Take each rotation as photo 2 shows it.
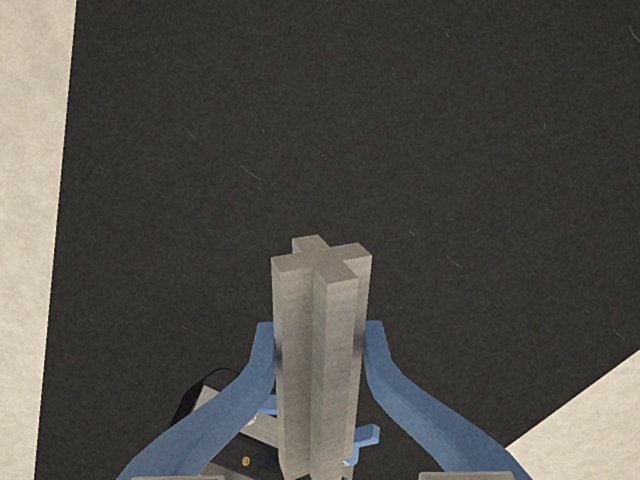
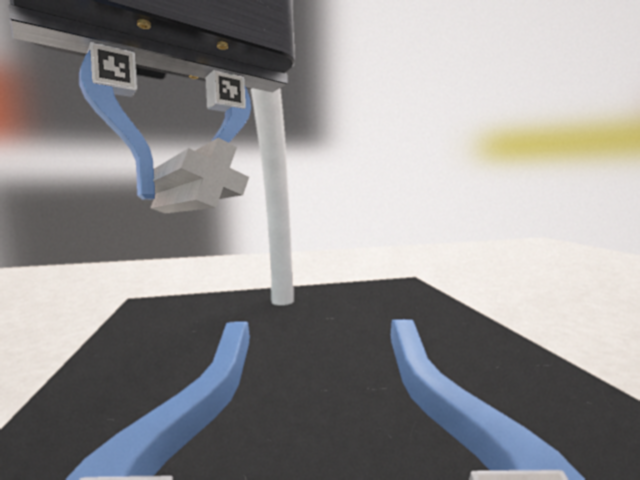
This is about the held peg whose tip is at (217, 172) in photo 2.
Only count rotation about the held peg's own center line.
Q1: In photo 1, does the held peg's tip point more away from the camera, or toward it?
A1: away
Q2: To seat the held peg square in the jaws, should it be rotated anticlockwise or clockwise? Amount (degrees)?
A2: 22 degrees anticlockwise
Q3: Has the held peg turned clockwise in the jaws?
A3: yes
